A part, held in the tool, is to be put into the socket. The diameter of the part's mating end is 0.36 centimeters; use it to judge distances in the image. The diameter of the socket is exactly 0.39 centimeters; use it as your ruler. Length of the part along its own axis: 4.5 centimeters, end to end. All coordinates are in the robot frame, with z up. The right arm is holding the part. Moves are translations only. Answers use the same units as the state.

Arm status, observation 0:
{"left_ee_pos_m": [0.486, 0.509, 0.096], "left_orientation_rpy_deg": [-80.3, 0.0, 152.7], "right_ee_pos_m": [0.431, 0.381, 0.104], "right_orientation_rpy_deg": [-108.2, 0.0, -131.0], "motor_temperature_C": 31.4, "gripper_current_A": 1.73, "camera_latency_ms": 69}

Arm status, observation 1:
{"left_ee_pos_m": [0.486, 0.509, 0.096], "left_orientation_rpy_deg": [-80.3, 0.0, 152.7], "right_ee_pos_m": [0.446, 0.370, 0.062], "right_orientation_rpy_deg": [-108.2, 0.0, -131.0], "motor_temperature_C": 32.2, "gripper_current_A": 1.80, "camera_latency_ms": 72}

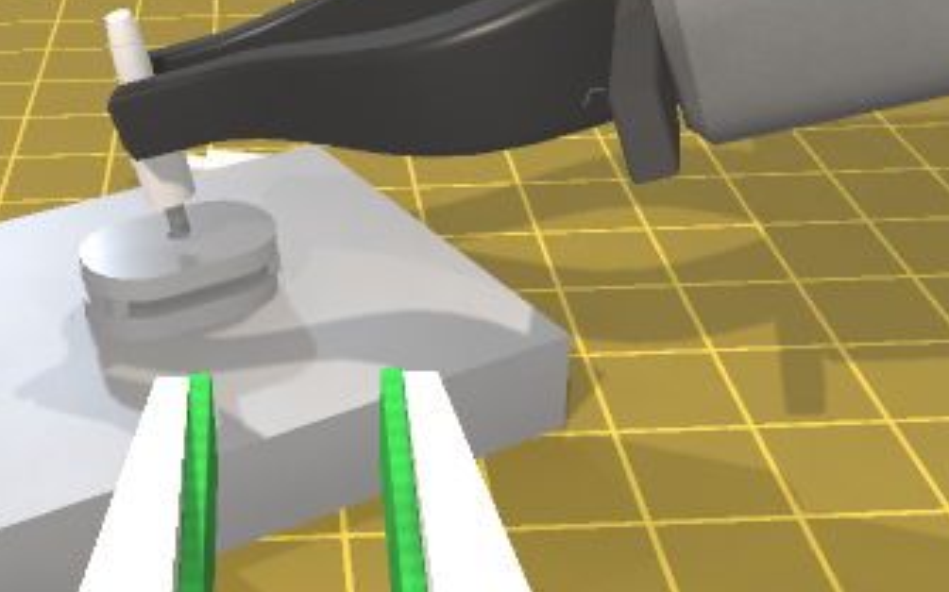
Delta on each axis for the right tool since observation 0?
[0.015, -0.011, -0.042]
